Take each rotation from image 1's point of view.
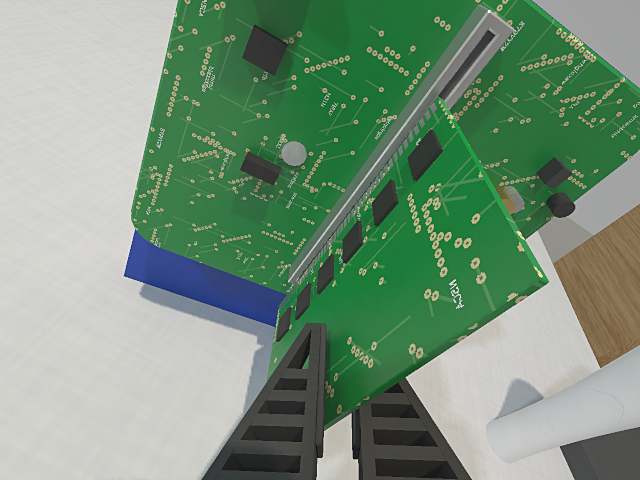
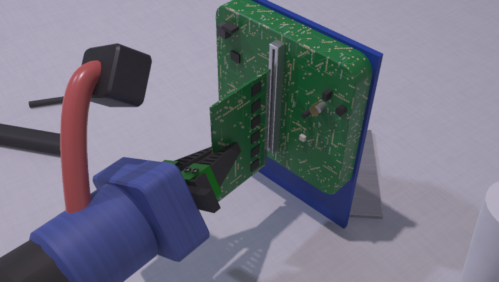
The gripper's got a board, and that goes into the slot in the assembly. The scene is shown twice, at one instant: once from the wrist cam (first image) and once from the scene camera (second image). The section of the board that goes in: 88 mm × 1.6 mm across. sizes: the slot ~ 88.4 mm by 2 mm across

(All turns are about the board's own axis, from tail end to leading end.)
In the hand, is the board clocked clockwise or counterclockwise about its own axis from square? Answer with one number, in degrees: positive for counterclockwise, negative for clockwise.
-30
